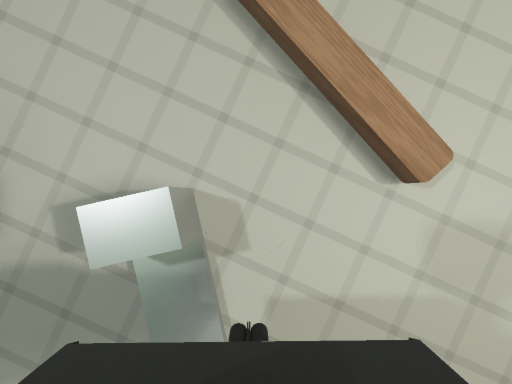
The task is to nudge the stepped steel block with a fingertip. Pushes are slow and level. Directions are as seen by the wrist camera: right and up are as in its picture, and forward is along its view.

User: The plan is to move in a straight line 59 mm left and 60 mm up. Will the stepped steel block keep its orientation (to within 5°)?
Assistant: No

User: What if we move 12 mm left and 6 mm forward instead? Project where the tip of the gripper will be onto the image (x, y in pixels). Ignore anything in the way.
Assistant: [225, 327]

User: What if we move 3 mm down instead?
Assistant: [248, 339]

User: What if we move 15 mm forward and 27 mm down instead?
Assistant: [249, 370]

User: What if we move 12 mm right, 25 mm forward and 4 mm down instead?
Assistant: [271, 319]

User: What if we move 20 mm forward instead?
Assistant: [249, 316]

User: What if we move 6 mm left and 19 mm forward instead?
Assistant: [239, 317]

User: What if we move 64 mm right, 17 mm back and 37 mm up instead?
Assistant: [396, 264]
